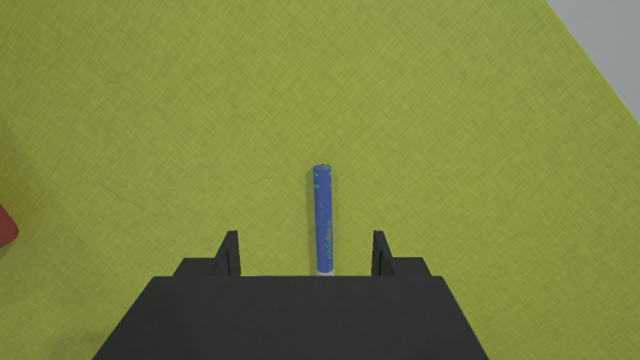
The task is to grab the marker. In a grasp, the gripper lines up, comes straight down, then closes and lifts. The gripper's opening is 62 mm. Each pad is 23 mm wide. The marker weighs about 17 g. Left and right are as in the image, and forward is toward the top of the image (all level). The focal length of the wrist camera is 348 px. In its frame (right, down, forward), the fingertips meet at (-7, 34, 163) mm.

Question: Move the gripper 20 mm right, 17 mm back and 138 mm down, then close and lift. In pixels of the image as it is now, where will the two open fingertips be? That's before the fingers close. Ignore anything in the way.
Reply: (298, 182) and (370, 182)

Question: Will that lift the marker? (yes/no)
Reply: yes

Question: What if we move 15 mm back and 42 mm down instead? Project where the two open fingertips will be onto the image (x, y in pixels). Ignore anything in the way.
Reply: (256, 237) and (360, 237)

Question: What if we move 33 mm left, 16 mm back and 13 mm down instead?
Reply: (184, 265) and (303, 265)
